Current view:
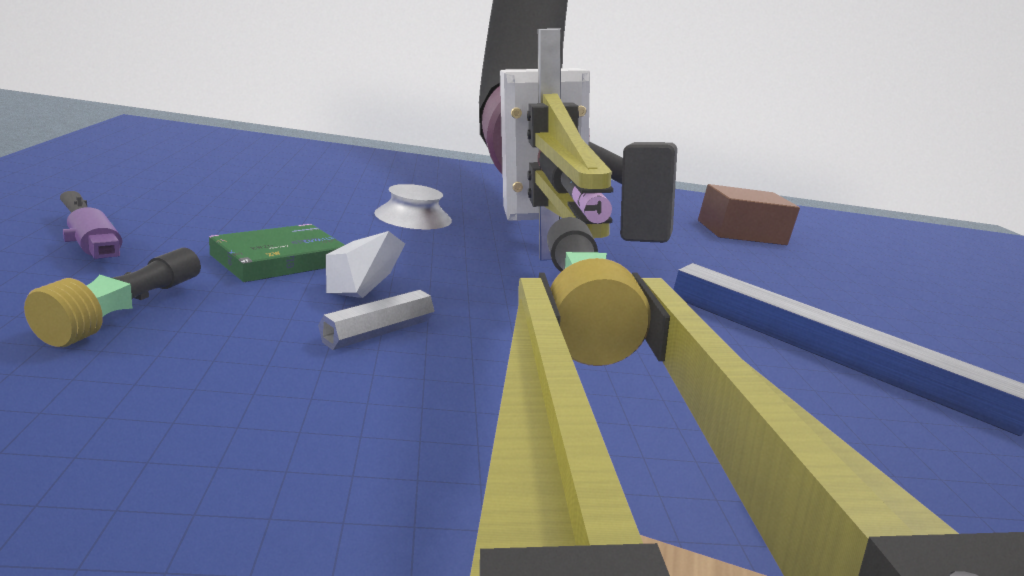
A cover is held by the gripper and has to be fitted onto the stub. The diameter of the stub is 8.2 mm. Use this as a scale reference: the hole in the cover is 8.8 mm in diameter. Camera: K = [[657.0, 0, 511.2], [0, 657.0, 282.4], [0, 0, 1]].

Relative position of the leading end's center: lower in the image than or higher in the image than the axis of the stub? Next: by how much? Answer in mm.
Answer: Lower, 8 mm

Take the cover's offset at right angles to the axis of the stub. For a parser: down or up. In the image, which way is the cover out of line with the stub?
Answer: down

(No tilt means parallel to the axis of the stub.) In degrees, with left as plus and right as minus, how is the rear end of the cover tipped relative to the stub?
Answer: +3°

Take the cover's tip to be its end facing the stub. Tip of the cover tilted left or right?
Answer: Right

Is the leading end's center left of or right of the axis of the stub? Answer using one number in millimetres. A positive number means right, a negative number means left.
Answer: -9

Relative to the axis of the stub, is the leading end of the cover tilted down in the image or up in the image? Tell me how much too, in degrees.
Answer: 0°
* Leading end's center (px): (568, 238)
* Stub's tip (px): (598, 209)
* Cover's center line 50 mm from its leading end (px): (592, 300)
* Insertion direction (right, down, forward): [-0.08, -0.34, 0.94]
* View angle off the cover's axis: 17°
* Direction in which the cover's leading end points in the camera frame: [-0.03, -0.34, 0.94]
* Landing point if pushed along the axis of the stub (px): (567, 236)
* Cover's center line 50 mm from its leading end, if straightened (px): (603, 299)
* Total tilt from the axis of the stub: 3°
